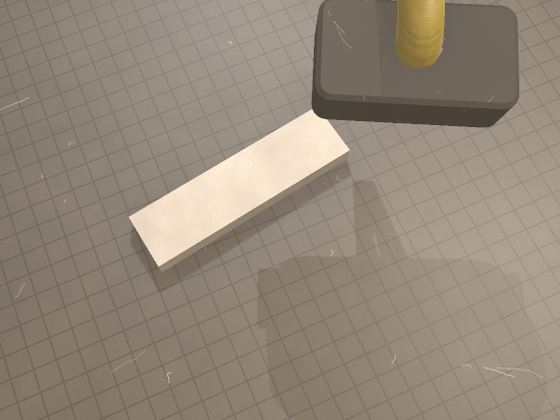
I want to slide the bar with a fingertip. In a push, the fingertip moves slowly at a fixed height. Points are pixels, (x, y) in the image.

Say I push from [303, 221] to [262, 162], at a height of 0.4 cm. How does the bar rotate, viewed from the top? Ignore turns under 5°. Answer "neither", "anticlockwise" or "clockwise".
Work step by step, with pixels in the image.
In the image, it goes mostly up.
The center of mass is at [241, 187].
The push's line passes right of the center of mass.
Pushing up, right of the center of mass, turns it counterclockwise.
Answer: anticlockwise
